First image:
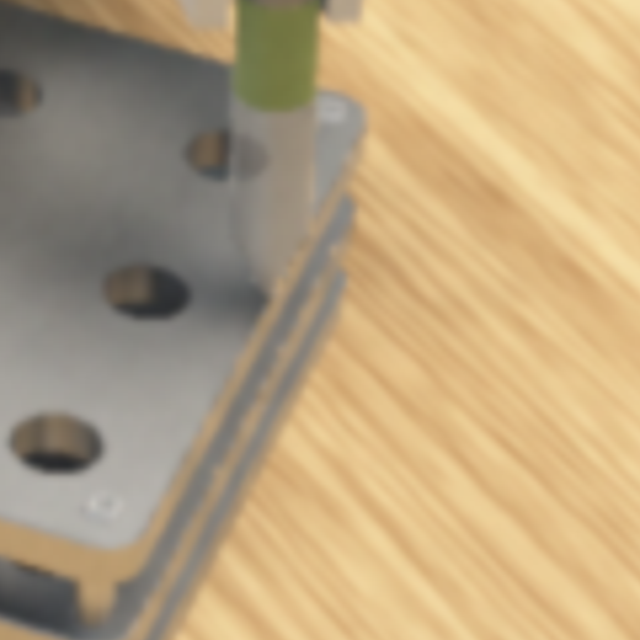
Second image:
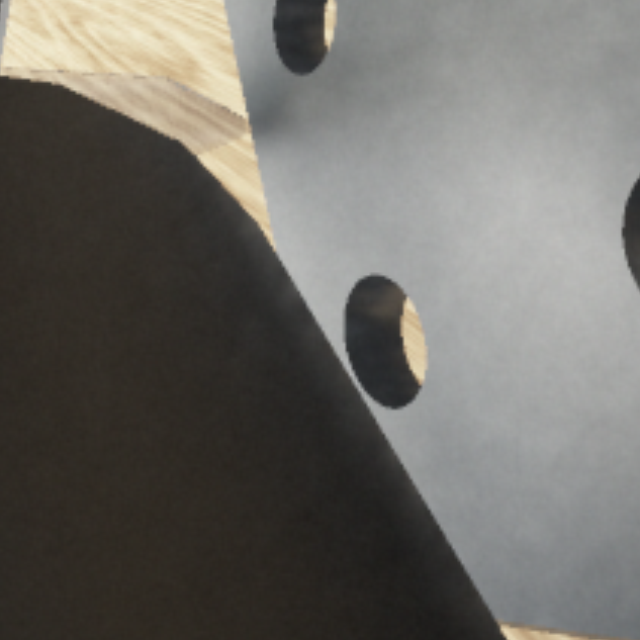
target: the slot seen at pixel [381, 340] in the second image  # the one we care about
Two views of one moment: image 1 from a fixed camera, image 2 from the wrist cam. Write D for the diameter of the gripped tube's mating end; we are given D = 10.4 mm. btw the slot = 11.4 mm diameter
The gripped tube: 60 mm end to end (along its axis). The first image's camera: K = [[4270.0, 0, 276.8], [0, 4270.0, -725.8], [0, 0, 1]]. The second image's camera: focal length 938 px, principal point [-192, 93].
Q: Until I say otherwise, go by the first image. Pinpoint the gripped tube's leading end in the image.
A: [268, 288]

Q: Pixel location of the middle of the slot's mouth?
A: [226, 156]

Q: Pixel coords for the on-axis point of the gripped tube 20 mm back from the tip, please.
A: [273, 154]

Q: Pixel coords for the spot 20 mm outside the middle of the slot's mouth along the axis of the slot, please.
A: [242, 28]

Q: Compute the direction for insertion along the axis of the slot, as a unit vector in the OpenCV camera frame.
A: [-0.11, 0.91, 0.39]

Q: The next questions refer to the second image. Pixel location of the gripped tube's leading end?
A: [240, 127]

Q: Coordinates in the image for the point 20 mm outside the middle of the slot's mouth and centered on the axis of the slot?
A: [155, 339]

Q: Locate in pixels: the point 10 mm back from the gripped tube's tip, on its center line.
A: [155, 122]

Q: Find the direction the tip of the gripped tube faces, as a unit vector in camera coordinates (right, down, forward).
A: [0.99, 0.06, 0.09]

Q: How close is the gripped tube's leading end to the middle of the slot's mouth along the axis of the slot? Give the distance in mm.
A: 1 mm

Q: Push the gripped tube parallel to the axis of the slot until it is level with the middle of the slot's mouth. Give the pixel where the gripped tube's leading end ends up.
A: [250, 127]

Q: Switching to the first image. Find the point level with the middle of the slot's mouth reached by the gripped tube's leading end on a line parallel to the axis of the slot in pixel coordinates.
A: [267, 296]

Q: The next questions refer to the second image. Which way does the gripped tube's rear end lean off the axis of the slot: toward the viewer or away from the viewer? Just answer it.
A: Toward

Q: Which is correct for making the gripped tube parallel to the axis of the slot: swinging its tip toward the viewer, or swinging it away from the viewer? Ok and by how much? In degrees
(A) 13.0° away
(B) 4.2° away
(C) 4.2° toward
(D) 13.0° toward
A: C

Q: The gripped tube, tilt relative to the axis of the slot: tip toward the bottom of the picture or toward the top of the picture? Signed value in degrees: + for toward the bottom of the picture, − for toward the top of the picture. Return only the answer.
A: +2.1

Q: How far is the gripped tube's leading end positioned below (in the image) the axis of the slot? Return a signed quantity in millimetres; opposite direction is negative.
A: -21

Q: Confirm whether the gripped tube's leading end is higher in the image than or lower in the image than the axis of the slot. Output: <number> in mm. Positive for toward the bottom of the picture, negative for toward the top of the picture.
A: -21

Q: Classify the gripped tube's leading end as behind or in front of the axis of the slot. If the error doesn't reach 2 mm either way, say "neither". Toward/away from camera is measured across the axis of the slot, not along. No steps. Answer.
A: Behind

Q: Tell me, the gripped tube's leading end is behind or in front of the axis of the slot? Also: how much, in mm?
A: 21 mm behind
